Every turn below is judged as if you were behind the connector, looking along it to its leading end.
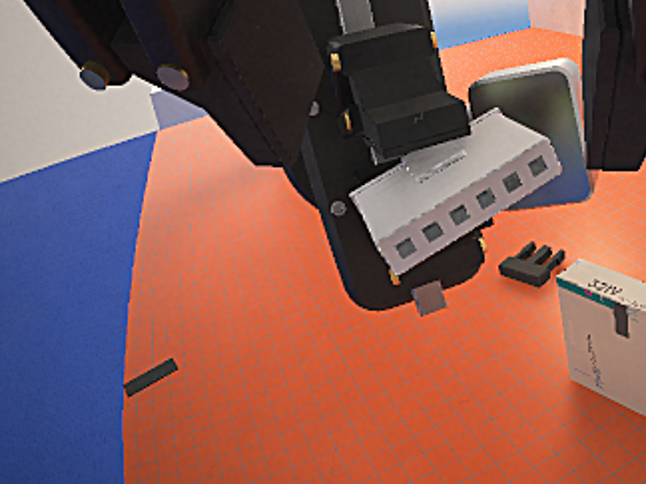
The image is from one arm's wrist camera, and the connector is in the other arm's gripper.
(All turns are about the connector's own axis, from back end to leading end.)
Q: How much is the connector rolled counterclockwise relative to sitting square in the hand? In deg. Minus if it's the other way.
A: -15

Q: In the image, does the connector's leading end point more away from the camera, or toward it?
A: Toward
